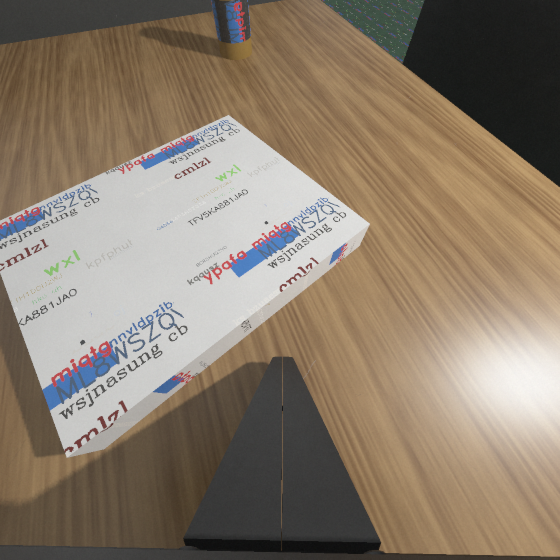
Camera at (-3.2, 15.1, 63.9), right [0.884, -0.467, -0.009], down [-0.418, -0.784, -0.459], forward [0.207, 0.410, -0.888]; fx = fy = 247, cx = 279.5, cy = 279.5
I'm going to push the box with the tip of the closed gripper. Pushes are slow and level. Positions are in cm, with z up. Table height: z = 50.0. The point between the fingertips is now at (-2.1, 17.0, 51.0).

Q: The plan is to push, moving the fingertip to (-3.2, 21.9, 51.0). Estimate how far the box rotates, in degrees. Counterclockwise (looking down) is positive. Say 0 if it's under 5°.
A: 0

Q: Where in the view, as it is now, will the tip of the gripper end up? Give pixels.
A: (225, 291)

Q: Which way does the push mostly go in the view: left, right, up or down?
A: up

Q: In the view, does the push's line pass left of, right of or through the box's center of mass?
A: Through it
